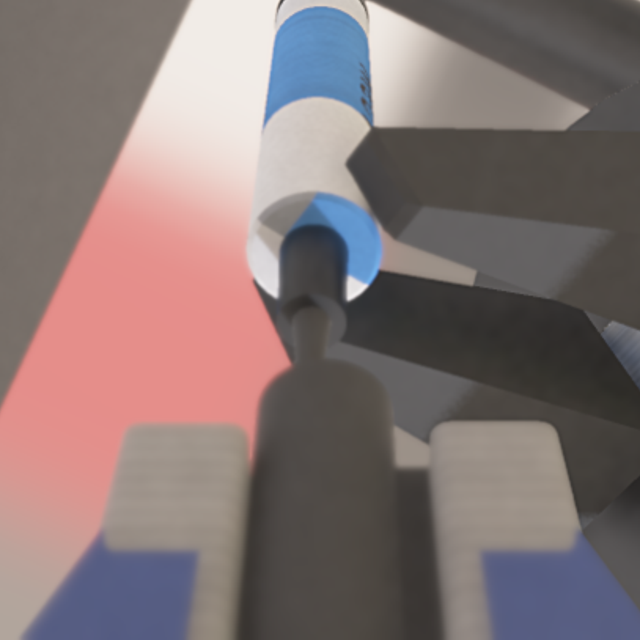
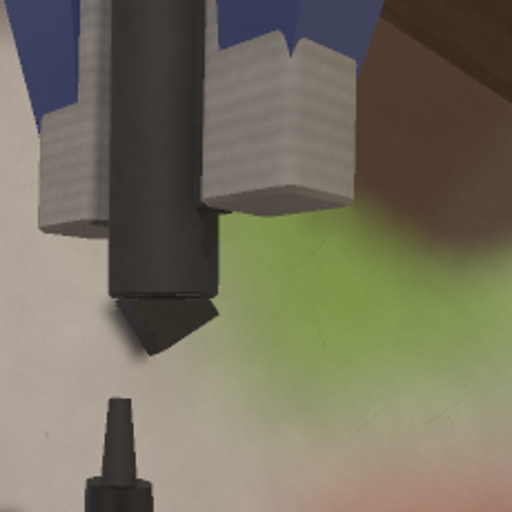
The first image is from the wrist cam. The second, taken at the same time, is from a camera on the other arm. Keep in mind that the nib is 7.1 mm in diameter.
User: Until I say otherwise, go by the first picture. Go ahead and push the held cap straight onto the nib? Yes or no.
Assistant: No. Move the held cap 1.3 mm to the left and 4.2 mm further from the camera. Then slide it straight on.
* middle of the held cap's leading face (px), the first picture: (324, 411)
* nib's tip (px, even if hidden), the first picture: (309, 376)
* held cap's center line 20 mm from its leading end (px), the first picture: (321, 615)
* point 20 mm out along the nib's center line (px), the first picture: (303, 548)
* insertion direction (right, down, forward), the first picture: [0.00, -0.46, 0.89]
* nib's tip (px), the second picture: (119, 398)
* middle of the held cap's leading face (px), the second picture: (161, 297)
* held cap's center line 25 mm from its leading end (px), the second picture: (165, 43)
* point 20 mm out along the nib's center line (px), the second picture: (122, 192)
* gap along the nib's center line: 9.9 mm
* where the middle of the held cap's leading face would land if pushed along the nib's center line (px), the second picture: (160, 398)
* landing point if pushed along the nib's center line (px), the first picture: (325, 336)

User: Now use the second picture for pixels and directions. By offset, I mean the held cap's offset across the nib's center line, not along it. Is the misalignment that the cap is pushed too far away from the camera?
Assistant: Yes
